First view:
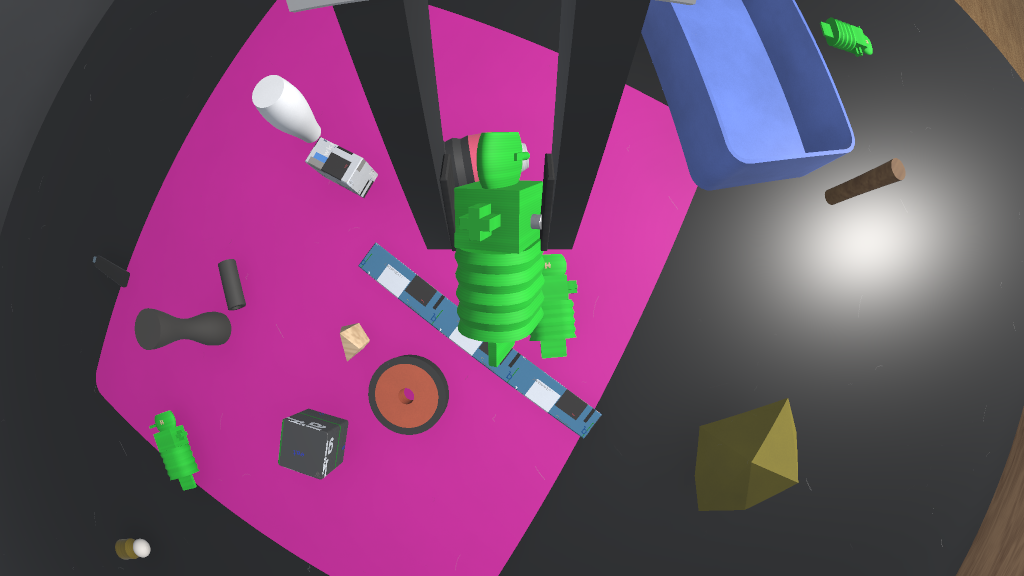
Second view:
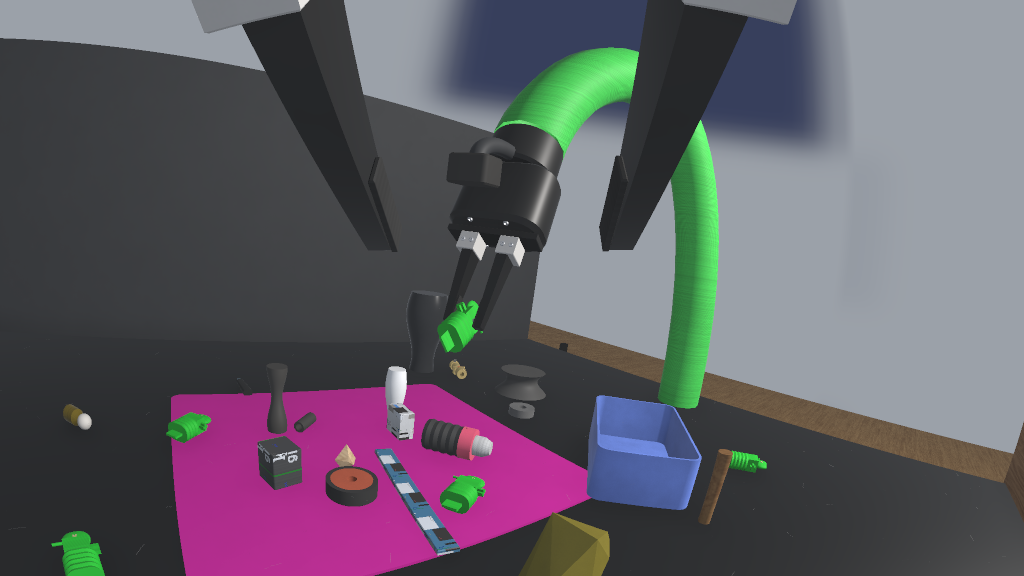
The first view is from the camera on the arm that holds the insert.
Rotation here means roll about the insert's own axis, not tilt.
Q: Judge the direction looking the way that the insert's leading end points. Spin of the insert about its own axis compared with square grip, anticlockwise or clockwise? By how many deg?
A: 20 degrees clockwise
